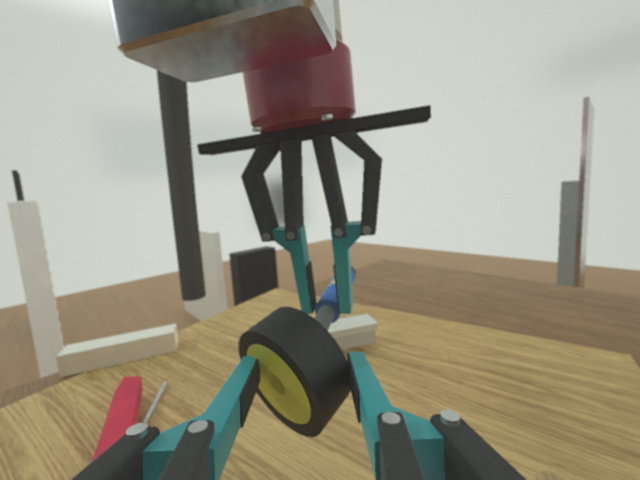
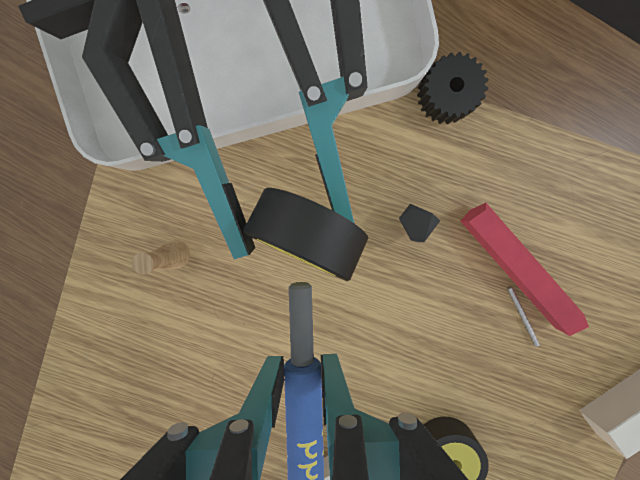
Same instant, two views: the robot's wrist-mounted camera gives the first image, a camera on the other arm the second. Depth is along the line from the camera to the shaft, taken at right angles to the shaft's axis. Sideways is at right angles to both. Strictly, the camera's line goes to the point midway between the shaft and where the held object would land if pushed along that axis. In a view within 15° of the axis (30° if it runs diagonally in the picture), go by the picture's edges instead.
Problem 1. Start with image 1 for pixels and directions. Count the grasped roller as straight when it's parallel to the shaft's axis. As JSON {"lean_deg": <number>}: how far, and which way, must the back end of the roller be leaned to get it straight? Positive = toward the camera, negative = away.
{"lean_deg": 23}

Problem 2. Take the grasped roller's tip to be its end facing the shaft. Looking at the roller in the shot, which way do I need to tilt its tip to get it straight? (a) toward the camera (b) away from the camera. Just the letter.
b

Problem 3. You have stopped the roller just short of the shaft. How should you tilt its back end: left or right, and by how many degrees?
Right, 17°

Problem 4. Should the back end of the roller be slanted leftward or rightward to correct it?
It should be slanted rightward.

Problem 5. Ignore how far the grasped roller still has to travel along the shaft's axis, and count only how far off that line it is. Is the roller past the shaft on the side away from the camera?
No

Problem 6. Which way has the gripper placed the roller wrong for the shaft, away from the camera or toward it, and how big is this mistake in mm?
Toward the camera, 1.7 mm.
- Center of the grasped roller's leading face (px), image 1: [307, 352]
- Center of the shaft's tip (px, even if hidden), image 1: [311, 342]
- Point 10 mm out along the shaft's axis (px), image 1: [305, 353]
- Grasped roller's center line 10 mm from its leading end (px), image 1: [292, 368]
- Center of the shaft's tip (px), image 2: [300, 283]
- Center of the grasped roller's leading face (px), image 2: [296, 257]
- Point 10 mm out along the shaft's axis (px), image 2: [299, 260]
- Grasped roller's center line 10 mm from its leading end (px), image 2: [306, 235]
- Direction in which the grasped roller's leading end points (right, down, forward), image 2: [-0.42, 0.90, -0.15]
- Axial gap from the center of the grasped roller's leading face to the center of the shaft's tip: 11.2 mm
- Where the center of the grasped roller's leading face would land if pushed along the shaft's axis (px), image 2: [296, 284]
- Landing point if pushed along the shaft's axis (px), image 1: [314, 339]
